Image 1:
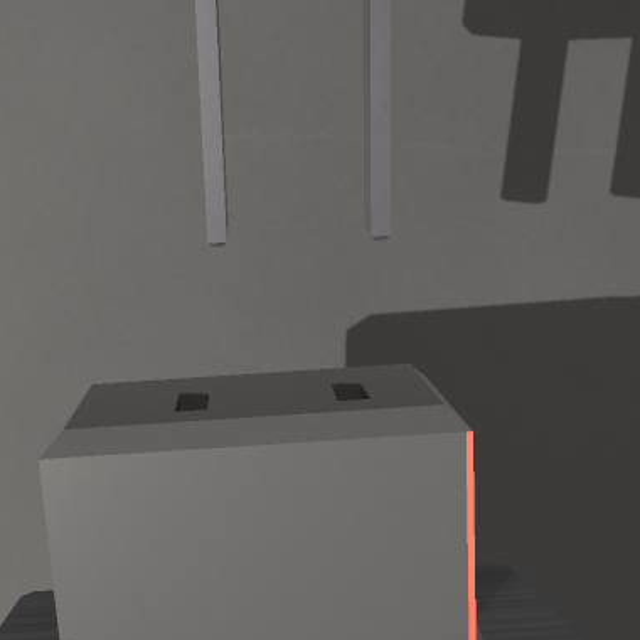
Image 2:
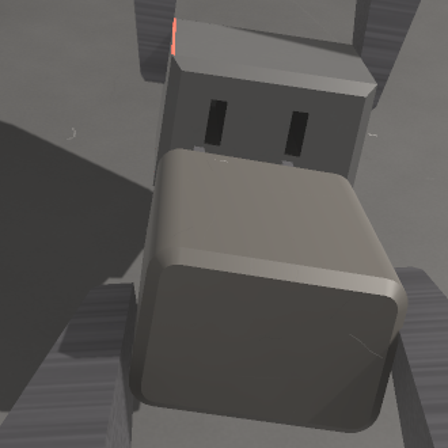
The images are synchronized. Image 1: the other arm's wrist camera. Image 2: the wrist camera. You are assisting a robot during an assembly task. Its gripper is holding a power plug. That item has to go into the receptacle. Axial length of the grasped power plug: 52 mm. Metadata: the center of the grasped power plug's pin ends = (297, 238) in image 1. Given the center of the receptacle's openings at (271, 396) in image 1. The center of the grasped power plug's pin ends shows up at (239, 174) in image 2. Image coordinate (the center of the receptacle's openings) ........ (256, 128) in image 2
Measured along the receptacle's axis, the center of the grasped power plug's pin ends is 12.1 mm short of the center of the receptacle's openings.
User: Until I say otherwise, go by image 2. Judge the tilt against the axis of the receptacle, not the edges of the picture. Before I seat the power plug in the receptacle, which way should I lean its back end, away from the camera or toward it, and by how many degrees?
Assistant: Away from the camera, by 5 degrees.
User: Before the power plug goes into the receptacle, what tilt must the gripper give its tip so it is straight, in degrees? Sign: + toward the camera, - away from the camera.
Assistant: +5°
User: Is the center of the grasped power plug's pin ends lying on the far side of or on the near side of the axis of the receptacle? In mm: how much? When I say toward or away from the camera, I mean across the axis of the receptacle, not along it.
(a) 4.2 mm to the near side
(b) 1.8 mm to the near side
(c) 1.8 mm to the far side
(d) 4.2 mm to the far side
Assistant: c
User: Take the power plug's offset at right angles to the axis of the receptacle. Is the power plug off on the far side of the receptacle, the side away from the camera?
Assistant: Yes
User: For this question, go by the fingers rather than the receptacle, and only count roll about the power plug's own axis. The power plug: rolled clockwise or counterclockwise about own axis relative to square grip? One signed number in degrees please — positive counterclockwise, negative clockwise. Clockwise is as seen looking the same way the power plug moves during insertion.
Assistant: -14
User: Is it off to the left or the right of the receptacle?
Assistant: left
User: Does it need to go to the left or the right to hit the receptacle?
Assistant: right
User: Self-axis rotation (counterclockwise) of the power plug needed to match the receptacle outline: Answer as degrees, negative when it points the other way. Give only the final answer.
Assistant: 1
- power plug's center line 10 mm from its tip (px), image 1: (294, 107)
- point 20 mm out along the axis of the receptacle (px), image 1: (255, 138)
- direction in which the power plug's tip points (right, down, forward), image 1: [0.04, 0.94, 0.35]
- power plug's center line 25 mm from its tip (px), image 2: (249, 238)
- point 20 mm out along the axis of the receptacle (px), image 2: (267, 179)
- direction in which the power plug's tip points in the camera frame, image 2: [-0.04, -0.32, 0.95]
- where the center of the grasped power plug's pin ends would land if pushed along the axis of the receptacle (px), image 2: (234, 143)
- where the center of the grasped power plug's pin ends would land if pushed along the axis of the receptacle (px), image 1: (305, 386)
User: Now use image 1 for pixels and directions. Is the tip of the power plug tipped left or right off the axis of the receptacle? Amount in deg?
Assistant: left, 1°
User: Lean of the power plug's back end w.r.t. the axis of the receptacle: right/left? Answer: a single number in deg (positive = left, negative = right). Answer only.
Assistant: -1
